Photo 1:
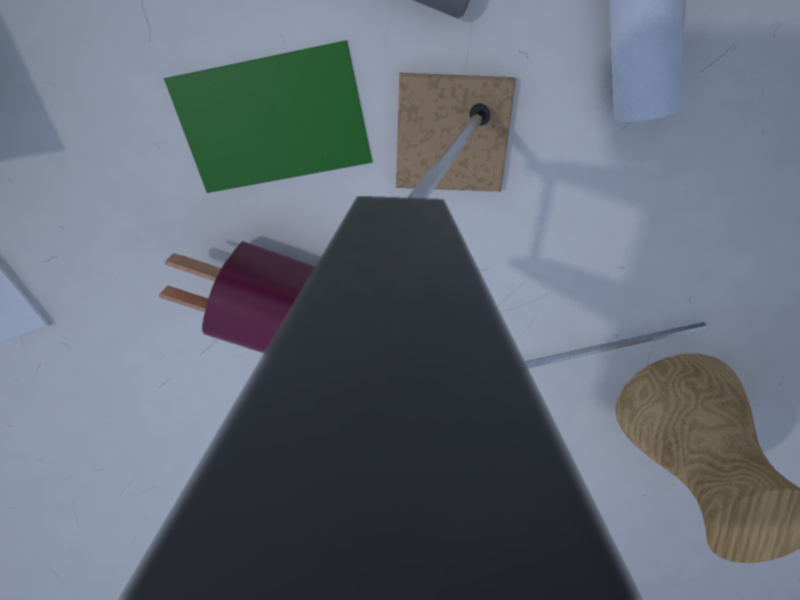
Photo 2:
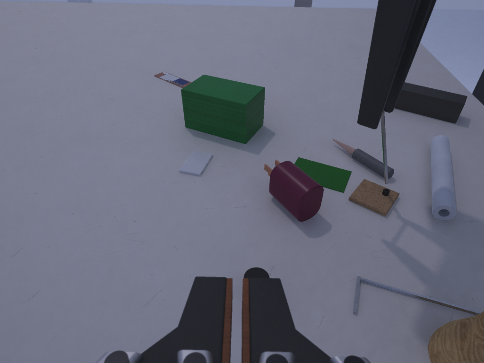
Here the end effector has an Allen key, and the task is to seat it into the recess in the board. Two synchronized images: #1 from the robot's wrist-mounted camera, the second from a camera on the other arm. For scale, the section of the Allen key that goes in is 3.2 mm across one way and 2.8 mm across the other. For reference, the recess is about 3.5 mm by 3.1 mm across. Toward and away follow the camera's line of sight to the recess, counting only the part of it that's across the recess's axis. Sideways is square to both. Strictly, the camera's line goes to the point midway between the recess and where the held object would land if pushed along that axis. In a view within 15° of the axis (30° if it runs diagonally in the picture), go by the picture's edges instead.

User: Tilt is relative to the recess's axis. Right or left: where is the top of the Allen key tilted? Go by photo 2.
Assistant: left

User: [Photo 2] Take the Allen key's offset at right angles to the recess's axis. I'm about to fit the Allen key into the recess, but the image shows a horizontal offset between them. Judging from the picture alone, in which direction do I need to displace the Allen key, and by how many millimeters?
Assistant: Right, 2 mm.

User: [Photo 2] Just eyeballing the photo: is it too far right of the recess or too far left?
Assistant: It's too far left.
